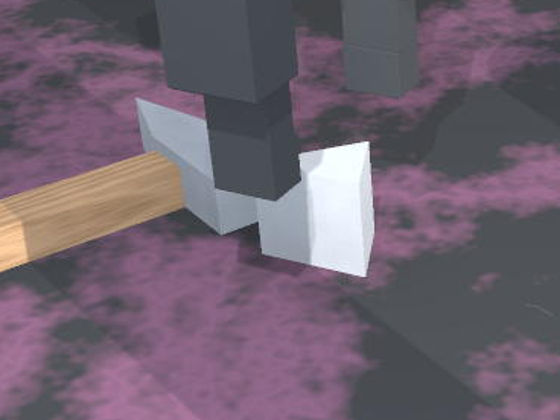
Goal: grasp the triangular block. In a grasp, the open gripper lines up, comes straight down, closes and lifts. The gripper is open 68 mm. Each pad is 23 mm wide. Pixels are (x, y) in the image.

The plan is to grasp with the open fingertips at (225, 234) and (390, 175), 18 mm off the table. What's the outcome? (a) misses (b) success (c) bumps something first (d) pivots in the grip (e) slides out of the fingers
b
